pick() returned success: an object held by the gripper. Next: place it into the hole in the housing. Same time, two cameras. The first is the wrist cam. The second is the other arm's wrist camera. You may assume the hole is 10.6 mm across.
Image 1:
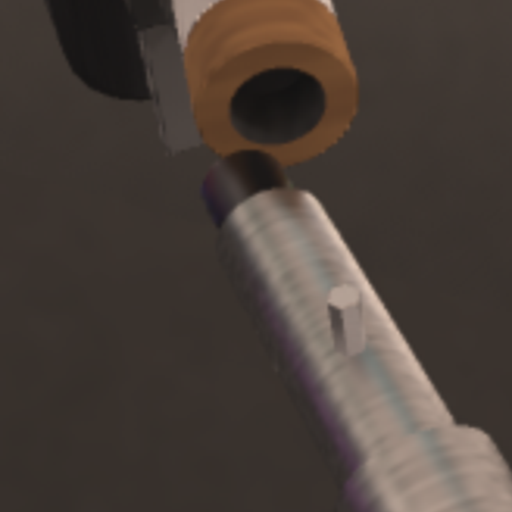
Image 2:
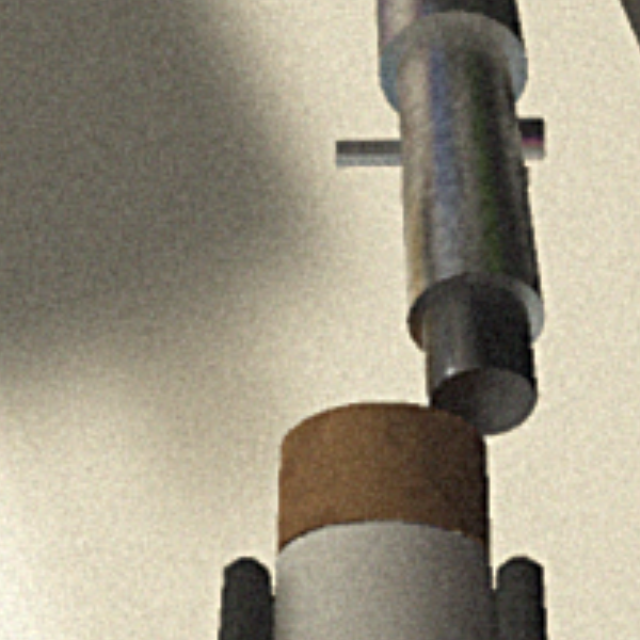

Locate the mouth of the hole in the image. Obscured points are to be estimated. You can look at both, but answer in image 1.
x=277, y=107
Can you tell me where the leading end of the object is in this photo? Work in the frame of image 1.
x=240, y=182
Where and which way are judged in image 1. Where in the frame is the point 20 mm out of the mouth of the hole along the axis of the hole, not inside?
x=311, y=231
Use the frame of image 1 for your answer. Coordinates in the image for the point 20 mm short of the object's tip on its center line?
x=307, y=299
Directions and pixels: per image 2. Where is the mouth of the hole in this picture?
x=383, y=449
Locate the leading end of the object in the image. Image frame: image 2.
x=482, y=403
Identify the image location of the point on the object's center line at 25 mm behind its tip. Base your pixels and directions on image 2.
x=466, y=203
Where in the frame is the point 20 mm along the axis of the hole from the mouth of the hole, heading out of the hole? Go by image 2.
x=382, y=257
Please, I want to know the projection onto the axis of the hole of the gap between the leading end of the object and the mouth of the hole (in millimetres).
1.4
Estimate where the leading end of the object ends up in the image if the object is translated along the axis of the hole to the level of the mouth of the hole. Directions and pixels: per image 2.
x=483, y=418
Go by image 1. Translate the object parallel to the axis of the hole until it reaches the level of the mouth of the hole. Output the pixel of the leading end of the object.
x=238, y=174
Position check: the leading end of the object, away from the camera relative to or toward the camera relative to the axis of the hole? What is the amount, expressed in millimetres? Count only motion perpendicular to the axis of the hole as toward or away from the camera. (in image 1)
8.0 mm away
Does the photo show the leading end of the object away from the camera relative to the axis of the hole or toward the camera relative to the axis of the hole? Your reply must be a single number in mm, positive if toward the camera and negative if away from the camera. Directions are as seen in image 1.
-8.0
